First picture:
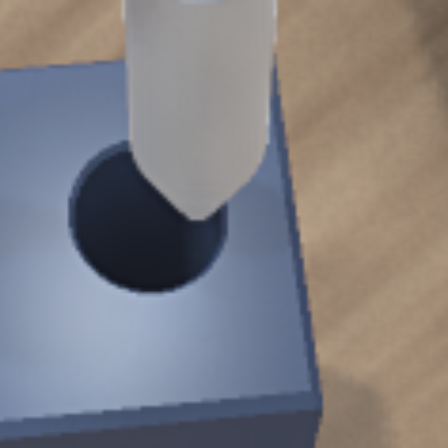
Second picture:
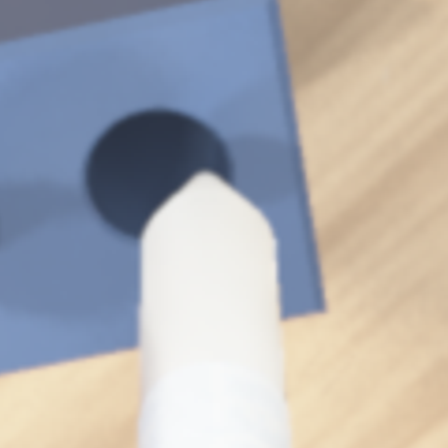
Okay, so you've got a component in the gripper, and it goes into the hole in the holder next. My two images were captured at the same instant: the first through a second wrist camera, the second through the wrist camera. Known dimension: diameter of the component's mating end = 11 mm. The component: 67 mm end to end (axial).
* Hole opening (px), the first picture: [148, 216]
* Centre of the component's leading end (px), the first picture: [197, 204]
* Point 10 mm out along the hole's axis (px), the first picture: [152, 139]
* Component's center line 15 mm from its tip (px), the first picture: [198, 91]
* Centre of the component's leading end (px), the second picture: [205, 187]
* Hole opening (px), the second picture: [158, 179]
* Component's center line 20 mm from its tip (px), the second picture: [210, 320]
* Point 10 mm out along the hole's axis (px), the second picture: [163, 236]
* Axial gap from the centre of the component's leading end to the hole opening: 2 mm
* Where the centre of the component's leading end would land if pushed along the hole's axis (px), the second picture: [204, 176]
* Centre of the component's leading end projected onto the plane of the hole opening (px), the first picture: [195, 219]
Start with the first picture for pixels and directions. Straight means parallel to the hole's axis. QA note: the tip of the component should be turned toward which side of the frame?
Left
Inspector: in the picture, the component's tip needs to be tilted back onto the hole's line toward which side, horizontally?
Left
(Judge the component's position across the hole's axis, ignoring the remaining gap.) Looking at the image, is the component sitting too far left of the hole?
No
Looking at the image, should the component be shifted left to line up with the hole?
Yes
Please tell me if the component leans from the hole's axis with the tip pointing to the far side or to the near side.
Far side
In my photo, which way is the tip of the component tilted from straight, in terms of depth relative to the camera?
Away from the camera
